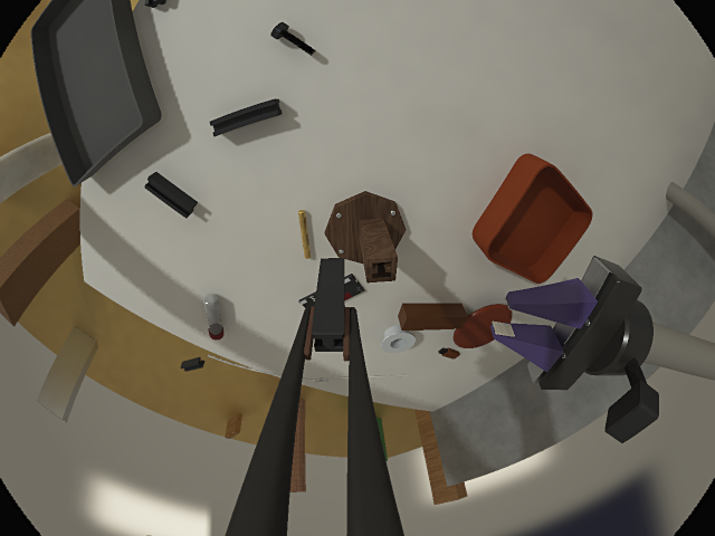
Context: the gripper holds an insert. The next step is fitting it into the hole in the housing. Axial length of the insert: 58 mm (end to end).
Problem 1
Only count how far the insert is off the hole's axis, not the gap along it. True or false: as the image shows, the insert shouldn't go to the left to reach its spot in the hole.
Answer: True
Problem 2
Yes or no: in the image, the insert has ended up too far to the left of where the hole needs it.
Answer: Yes
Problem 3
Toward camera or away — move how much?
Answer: 29 mm away from the camera.
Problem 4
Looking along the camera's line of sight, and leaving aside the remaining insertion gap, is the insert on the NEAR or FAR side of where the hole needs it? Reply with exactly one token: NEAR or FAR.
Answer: NEAR
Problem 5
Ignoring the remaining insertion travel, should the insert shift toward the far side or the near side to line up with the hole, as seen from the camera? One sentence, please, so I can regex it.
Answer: It should shift toward the far side.
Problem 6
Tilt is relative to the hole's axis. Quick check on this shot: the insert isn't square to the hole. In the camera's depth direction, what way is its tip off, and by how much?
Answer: Away from the camera, 2°
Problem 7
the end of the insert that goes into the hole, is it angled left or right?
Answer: right
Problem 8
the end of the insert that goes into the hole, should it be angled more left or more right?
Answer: left
